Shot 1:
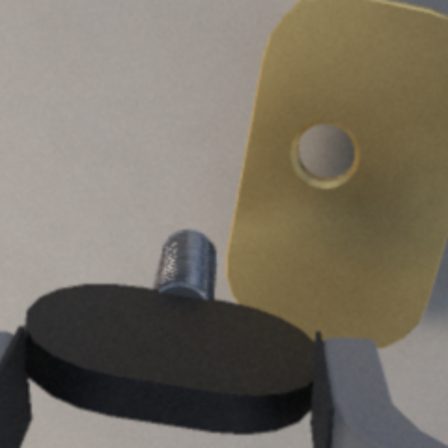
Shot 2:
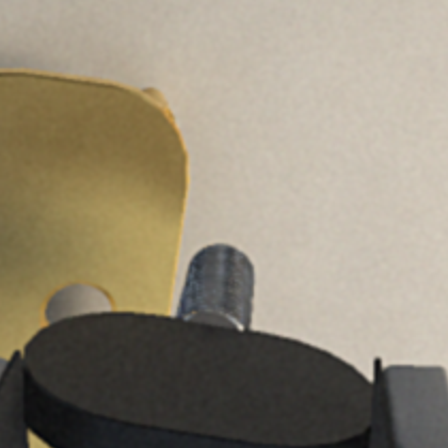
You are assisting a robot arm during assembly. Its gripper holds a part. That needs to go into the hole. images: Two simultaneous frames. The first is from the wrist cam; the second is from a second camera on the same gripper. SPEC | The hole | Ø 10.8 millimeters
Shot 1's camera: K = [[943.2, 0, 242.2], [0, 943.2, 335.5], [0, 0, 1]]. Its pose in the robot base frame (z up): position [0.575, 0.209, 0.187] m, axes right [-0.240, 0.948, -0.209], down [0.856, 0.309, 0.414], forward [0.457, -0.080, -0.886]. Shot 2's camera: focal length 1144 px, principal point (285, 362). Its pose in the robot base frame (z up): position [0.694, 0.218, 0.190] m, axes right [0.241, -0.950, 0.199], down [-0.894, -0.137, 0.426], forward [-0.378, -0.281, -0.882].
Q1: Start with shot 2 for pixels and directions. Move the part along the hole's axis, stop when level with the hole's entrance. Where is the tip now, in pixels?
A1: (201, 228)
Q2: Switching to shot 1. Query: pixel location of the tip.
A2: (189, 255)
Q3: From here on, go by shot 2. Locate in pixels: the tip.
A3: (220, 274)
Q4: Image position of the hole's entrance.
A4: (78, 317)
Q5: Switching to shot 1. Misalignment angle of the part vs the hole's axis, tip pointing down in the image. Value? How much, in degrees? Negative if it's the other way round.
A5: 0
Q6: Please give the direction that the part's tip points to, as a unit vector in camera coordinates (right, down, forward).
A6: [0.01, -0.43, 0.90]
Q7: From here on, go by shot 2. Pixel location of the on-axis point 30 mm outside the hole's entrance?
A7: (87, 402)
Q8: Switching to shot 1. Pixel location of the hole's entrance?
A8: (324, 154)
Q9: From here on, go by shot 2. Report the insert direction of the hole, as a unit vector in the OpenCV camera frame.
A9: [-0.20, -0.43, 0.88]
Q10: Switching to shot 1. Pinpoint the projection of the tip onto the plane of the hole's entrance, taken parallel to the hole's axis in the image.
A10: (217, 219)
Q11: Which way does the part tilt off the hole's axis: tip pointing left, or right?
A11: left
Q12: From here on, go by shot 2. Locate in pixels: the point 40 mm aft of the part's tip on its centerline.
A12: (200, 402)
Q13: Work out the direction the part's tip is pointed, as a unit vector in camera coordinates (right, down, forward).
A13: [0.01, -0.43, 0.90]
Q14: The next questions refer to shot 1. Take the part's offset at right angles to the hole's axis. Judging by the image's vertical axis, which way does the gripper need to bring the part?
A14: Up
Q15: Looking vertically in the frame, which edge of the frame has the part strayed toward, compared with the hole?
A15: The bottom edge
